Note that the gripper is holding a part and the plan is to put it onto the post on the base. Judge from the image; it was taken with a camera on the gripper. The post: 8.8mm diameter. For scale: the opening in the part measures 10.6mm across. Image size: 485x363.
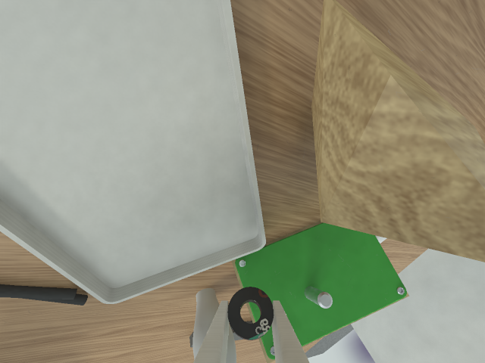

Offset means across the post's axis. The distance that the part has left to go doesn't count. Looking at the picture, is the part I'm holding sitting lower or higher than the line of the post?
lower
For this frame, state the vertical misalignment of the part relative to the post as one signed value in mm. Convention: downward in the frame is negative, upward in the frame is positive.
-4.3 mm
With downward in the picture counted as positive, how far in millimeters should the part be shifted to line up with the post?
-4.3 mm
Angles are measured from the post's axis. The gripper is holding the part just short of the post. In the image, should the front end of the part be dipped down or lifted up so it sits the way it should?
up
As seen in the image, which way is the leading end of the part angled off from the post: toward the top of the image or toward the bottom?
bottom
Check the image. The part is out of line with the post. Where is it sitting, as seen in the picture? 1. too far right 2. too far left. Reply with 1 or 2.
2
